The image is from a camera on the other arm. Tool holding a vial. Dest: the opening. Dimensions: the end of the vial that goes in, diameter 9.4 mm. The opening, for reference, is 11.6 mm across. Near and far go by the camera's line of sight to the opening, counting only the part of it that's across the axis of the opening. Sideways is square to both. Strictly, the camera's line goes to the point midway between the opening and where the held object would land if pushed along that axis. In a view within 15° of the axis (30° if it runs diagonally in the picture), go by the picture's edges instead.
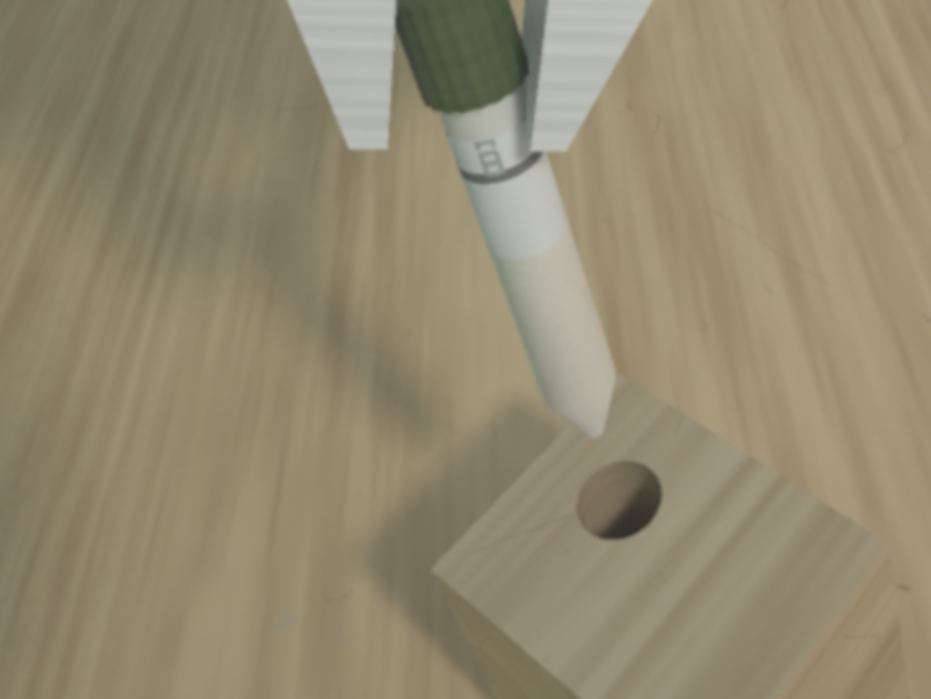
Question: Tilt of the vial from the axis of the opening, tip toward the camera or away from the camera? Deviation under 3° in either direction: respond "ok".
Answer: Toward

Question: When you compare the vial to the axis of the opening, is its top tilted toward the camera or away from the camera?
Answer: Away

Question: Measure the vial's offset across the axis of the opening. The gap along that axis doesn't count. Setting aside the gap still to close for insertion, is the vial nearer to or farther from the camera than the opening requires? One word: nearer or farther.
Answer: nearer

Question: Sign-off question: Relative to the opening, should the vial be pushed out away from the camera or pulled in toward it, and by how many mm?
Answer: Out away from the camera, 1 mm

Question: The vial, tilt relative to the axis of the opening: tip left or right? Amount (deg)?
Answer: 0°

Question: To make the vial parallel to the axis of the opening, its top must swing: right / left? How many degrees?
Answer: 0°
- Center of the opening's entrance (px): (619, 499)
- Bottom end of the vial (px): (594, 430)
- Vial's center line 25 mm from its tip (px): (543, 280)
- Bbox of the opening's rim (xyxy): [576, 460, 662, 540]
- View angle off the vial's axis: 45°
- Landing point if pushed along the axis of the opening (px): (620, 505)
